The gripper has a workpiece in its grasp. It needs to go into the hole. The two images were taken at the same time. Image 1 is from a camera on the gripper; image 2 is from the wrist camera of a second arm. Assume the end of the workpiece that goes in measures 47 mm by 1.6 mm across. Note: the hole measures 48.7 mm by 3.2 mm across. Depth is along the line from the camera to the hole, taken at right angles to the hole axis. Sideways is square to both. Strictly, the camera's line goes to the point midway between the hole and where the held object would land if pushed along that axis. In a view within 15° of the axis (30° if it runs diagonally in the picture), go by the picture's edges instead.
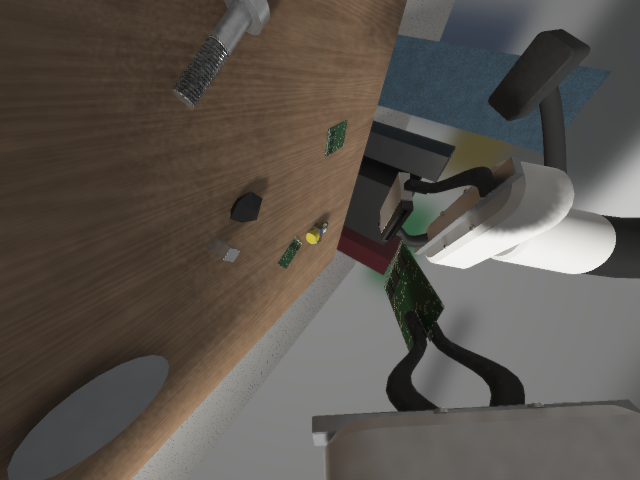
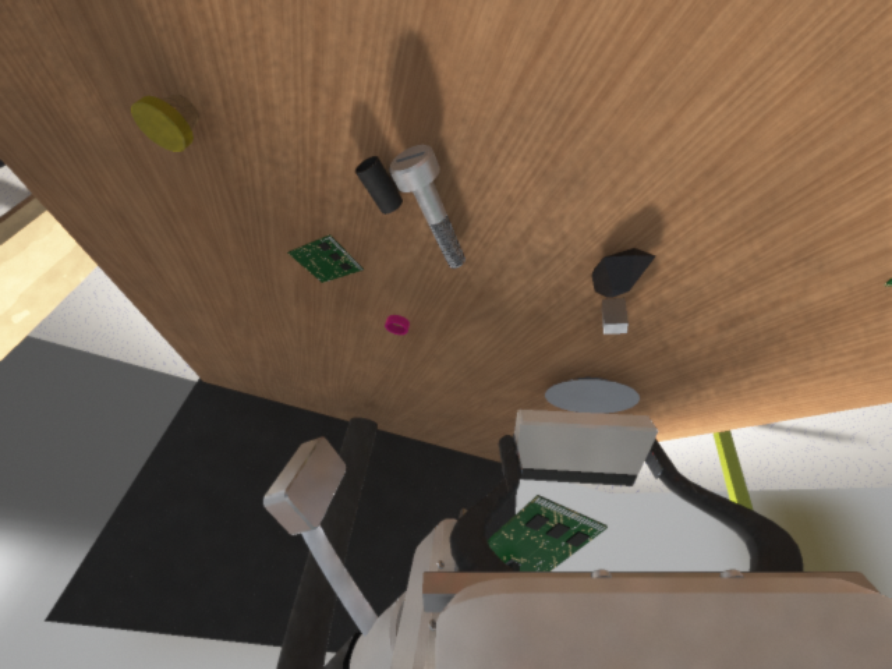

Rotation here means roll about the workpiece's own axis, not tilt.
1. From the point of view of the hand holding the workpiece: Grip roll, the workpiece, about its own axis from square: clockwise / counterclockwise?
clockwise
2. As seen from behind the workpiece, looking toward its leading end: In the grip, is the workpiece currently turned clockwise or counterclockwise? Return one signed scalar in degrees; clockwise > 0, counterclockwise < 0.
9
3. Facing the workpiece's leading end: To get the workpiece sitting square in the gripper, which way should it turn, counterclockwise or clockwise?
clockwise
